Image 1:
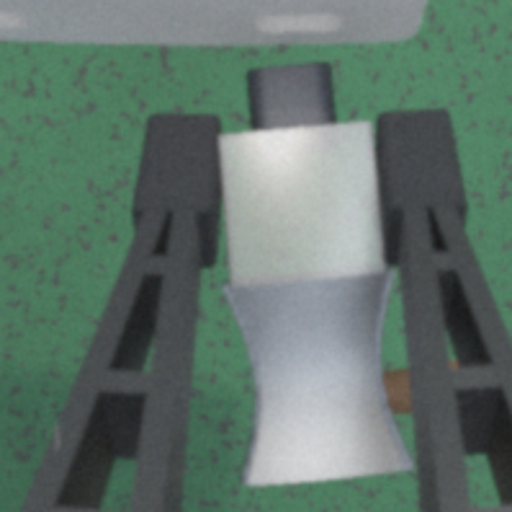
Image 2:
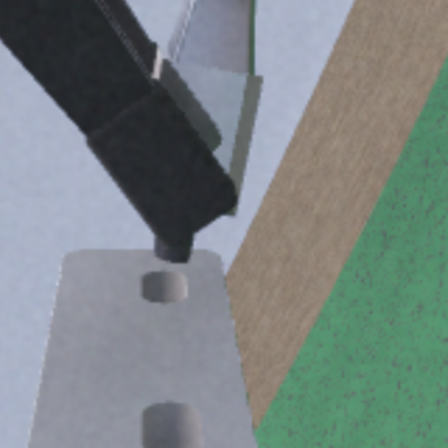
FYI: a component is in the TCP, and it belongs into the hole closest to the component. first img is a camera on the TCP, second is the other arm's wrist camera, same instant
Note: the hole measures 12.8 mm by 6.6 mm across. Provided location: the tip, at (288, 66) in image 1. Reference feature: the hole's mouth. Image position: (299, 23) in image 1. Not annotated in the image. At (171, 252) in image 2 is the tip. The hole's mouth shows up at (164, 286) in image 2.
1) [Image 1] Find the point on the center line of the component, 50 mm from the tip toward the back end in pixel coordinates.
(323, 436)
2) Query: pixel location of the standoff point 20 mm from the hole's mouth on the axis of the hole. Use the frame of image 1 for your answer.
(301, 169)
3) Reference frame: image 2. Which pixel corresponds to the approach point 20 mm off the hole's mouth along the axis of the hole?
(164, 153)
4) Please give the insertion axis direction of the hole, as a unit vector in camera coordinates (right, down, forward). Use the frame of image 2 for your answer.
[0.01, 0.99, 0.12]
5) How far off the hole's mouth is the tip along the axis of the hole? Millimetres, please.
6 mm
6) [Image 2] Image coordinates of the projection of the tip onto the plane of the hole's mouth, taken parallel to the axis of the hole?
(170, 290)
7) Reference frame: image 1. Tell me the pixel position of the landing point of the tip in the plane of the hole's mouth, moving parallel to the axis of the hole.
(287, 25)
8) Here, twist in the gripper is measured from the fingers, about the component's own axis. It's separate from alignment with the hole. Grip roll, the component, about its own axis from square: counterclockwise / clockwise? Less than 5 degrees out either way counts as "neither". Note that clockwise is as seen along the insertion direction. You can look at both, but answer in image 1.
neither
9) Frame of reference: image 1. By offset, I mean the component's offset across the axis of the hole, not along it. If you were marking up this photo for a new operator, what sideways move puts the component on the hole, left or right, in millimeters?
Right, 2 mm
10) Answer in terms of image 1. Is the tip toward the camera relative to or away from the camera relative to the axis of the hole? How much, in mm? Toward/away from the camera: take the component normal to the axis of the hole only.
away, 1 mm
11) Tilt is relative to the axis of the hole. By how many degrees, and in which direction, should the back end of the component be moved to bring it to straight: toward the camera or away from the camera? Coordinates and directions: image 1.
11°, toward the camera
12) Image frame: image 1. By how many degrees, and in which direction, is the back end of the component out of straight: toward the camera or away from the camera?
11°, away from the camera
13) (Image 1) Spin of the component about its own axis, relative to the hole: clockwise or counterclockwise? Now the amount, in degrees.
0 degrees
